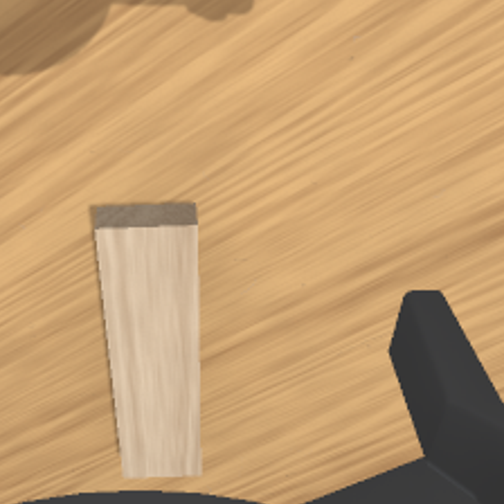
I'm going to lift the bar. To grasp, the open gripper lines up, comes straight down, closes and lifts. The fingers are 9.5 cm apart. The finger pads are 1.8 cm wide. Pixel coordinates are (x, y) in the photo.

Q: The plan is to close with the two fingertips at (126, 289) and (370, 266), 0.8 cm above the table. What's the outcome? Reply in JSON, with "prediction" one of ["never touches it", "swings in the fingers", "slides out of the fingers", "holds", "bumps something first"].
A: {"prediction": "bumps something first"}
